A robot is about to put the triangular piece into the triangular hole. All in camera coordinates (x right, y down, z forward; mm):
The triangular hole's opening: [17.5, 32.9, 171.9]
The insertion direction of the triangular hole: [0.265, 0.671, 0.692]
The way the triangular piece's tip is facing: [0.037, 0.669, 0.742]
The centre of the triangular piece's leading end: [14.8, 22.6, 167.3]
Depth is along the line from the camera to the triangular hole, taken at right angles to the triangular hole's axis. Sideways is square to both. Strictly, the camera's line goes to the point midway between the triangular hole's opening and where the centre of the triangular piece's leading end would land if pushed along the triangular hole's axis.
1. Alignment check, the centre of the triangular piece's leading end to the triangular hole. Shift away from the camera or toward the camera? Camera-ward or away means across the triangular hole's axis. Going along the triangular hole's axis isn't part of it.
Toward
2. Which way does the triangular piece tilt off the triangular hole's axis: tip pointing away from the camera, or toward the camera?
Away
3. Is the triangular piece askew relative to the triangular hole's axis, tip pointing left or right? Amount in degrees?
Left, 12.4°
